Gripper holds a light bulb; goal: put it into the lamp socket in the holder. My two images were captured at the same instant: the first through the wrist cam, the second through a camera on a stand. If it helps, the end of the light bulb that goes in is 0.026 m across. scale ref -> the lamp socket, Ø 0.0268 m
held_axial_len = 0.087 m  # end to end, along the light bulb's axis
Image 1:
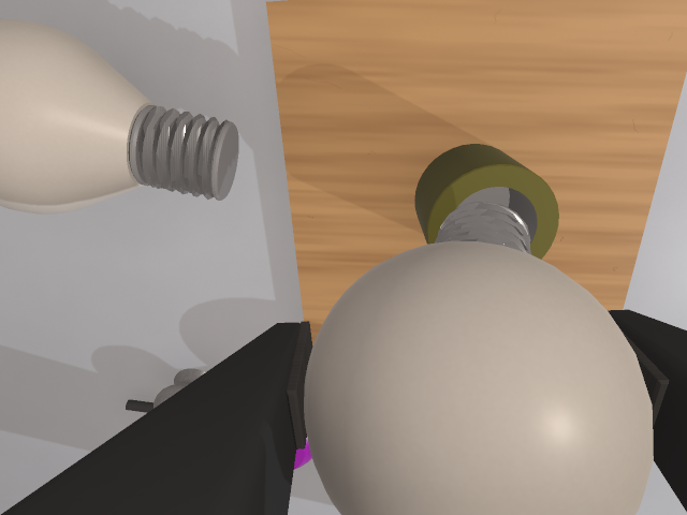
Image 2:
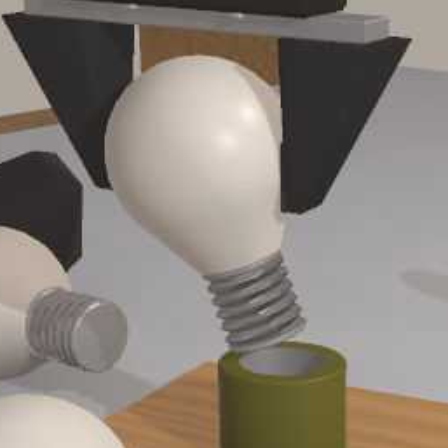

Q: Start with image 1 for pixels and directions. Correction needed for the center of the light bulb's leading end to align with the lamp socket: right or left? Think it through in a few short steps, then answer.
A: Leading end at x=482, y=239, lamp socket at x=492, y=229
Gap along the axis ≈ 7.1 mm
Pushed straight in, it lands at x=476, y=230
Its miss has a component of 15.8 px left
Scale that way ≈ 3.29 px/mm
Offset = 15.8 / 3.29 = 4.8 mm
Final answer: right

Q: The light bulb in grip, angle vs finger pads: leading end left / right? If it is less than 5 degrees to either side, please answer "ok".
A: right

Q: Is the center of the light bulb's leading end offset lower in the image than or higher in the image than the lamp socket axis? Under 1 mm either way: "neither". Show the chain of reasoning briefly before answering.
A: Leading end at x=482, y=239, lamp socket at x=492, y=229
Gap along the axis ≈ 7.1 mm
Pushed straight in, it lands at x=476, y=230
Its miss has a component of 1.6 px toward the bottom of the picture
Scale that way ≈ 3.06 px/mm
Offset = 1.6 / 3.06 = 0.5 mm
Final answer: neither

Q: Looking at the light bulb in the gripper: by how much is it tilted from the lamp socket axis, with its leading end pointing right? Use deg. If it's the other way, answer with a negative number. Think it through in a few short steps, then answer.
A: Leading end at x=482, y=239
50 mm back along its center line: x=465, y=361
If it were straight, that would be at x=553, y=346
The difference has a component of 78.2 px left
At about 5.28 px/mm, that's 78.2 / 5.28 = 14.8 mm
Its tail end leans asin(14.8 / 50) = 17° that way, so its leading end points right
Final answer: 17

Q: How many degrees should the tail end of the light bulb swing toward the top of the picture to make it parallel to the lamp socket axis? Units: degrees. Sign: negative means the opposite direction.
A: 7
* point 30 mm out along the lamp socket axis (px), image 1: x=527, y=275
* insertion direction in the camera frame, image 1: [0.03, -0.43, 0.90]
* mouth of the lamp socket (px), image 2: x=282, y=361
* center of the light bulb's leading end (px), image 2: x=268, y=337
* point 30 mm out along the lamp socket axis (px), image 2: x=281, y=267
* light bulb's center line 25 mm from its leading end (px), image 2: x=241, y=261
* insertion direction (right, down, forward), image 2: [-0.04, 0.92, 0.39]
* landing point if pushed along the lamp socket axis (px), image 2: x=268, y=359
